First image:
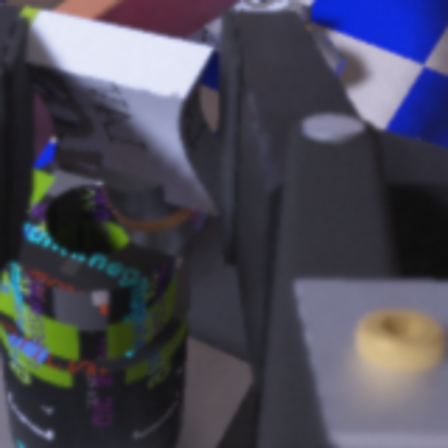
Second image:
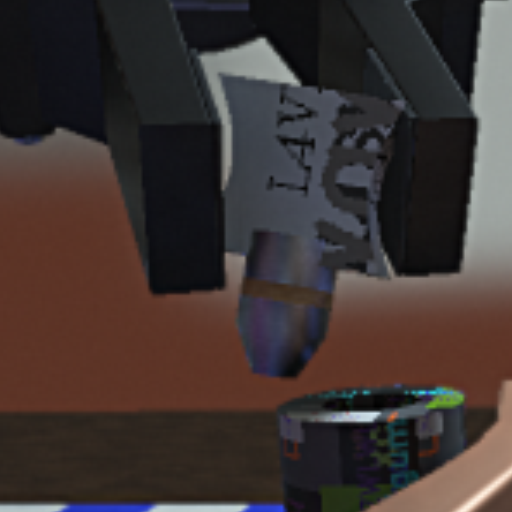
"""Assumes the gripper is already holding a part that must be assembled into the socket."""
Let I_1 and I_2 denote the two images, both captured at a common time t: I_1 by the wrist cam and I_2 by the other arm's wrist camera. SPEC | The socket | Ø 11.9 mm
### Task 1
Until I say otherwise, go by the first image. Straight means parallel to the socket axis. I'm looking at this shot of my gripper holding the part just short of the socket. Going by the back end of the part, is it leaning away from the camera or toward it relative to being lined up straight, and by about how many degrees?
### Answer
Toward the camera, 3°
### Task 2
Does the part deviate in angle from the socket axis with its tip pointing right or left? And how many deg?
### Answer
right, 14°
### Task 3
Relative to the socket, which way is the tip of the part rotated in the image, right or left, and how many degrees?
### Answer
Right, 14 degrees
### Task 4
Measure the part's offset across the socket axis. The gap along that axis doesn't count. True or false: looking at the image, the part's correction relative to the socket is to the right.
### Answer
False
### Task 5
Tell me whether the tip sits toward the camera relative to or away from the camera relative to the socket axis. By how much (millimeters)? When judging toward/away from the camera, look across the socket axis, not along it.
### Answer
toward, 5.4 mm
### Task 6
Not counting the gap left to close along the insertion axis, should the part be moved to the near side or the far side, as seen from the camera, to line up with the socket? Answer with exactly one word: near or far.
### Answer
far
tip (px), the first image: (173, 236)
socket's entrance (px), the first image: (90, 219)
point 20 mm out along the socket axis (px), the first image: (86, 111)
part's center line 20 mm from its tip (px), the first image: (134, 136)
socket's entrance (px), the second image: (371, 402)
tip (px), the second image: (274, 375)
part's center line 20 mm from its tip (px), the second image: (300, 213)
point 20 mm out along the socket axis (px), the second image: (360, 236)
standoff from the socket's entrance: 3.6 mm
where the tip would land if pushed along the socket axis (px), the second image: (276, 404)
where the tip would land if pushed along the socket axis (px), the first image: (173, 254)
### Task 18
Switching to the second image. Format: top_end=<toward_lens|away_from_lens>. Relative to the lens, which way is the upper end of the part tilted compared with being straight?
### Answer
top_end=away_from_lens
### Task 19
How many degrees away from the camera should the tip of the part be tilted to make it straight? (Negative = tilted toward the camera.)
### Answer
6°
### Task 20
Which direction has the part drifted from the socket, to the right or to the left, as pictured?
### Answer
It has drifted to the left.
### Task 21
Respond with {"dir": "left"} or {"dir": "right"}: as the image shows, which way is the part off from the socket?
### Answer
{"dir": "left"}
